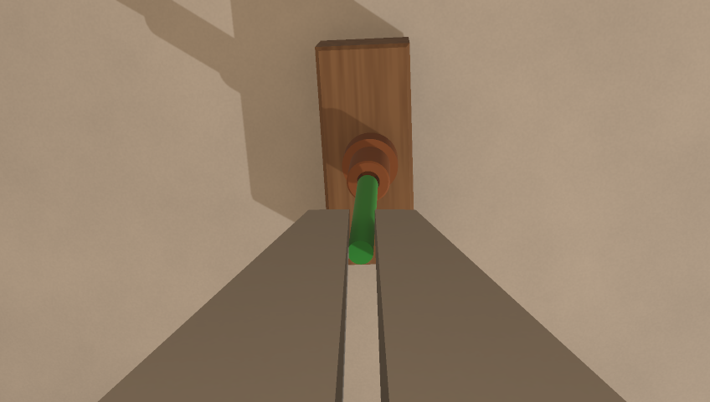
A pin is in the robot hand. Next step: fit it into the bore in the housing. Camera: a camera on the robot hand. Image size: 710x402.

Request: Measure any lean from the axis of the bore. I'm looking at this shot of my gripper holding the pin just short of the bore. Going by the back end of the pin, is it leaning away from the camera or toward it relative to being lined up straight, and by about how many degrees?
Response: Away from the camera, 2.7°
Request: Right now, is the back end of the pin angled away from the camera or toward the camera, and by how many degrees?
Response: Away from the camera, 2.7 degrees
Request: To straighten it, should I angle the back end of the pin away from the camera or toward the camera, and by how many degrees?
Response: Toward the camera, 2.7 degrees
